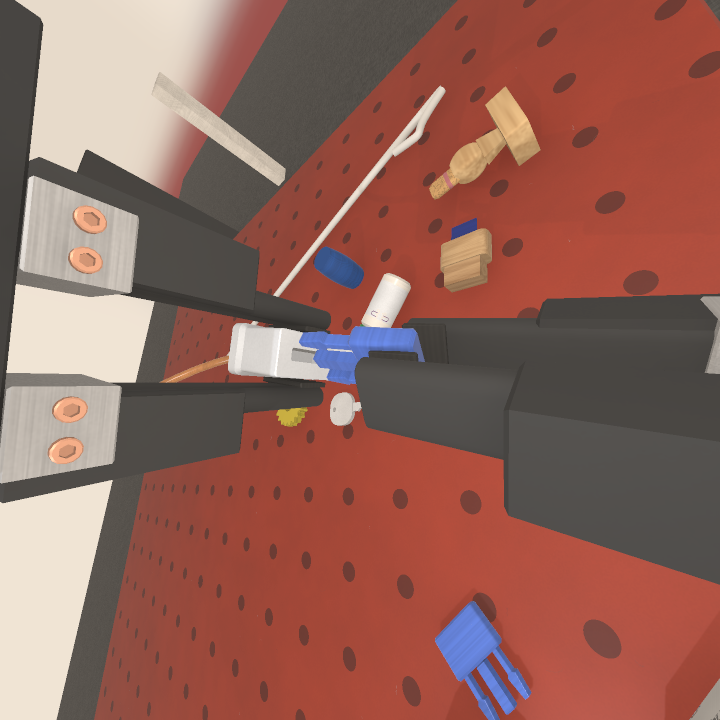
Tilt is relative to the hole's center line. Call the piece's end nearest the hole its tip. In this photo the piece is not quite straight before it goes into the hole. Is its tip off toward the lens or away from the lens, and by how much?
Toward the lens, 11.5°
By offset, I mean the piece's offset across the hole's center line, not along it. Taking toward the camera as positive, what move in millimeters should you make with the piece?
-7 mm
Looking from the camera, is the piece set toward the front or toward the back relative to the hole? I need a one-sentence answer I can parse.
It is set toward the front.
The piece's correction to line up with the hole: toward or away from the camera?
Away
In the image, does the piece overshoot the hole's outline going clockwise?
Yes.
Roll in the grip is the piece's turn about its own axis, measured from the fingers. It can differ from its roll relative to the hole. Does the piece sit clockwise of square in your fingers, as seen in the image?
No
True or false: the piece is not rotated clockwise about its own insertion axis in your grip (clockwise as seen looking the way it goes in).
True
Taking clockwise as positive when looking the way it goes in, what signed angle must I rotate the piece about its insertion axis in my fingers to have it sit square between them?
30.1°
